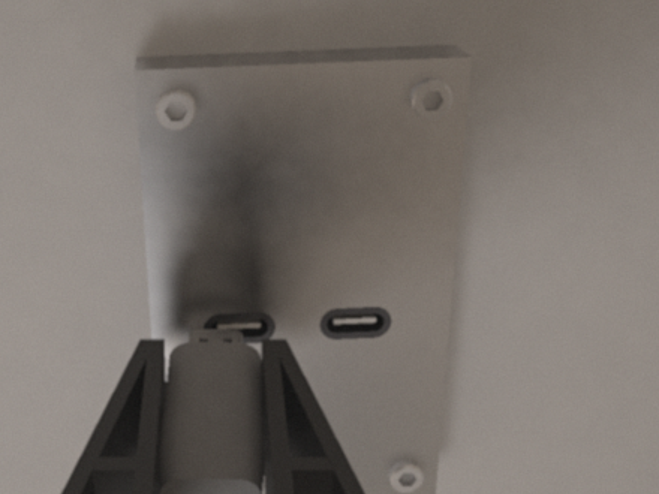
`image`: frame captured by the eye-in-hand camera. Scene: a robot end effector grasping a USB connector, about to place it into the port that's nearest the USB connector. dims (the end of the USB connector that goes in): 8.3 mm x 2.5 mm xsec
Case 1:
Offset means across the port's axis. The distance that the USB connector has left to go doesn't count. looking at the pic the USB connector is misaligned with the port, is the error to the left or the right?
to the left
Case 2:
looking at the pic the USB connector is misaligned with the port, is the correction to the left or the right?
to the right
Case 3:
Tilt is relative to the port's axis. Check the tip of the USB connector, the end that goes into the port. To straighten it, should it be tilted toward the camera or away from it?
Away from it
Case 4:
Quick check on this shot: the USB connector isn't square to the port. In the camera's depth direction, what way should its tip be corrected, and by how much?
Away from the camera, 7°
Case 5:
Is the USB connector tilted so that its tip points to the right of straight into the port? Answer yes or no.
yes
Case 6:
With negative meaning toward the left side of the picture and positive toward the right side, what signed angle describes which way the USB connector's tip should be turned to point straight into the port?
-4°
